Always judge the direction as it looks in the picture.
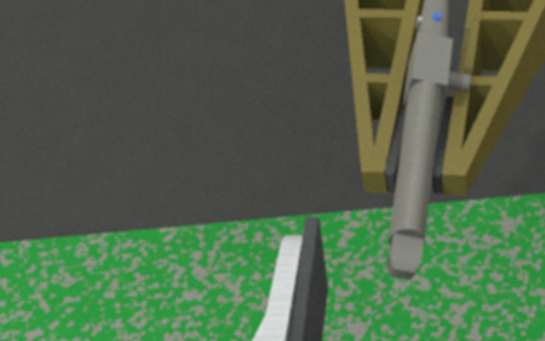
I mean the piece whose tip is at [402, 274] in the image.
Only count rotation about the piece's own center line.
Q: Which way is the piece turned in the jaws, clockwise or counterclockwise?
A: clockwise
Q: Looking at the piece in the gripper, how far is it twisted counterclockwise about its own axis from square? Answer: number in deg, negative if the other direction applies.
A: -16.9
